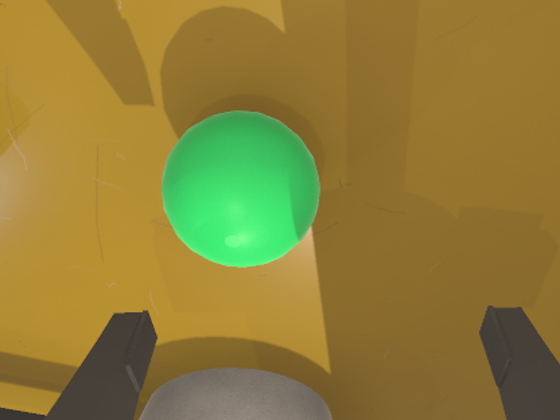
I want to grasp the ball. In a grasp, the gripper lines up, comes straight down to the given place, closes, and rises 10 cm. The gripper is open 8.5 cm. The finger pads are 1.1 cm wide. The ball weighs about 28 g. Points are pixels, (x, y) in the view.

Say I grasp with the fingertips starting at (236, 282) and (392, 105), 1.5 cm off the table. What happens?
It slips out as the fingers close.
